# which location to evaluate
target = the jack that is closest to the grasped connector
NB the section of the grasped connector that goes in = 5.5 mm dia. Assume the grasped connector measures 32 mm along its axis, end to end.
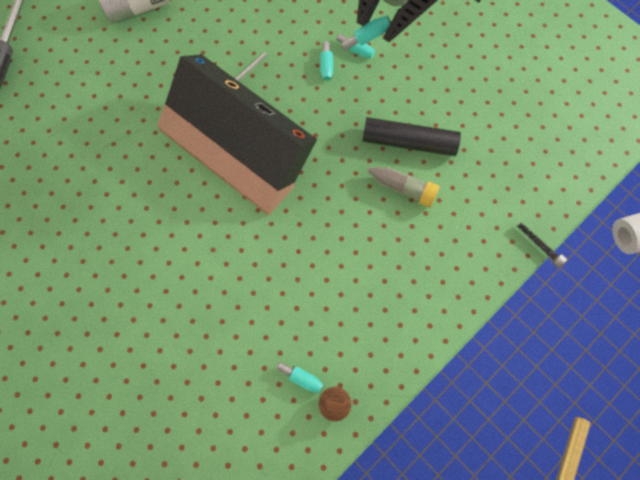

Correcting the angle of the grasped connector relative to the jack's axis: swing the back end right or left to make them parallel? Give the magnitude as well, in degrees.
Left, 33 degrees
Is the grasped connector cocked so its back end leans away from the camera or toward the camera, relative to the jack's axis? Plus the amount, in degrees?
Toward, 6 degrees
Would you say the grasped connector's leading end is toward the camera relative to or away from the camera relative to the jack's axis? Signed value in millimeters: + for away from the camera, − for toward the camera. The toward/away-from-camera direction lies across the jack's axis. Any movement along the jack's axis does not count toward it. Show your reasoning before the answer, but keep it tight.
Tip at [343, 46], jack at [298, 133]
Gap along the axis ≈ 64.9 mm
Pushed straight in, it lands at [299, 133]
Its miss has a component of 0.9 px away from the camera
Scale that way ≈ 0.61 px/mm
Offset = 0.9 / 0.61 = 1.5 mm
Answer: 1.5
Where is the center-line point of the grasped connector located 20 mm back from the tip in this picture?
[371, 30]
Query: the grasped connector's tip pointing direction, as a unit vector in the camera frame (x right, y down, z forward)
[-0.83, 0.31, 0.47]
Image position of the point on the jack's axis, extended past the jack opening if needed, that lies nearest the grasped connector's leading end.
[342, 46]
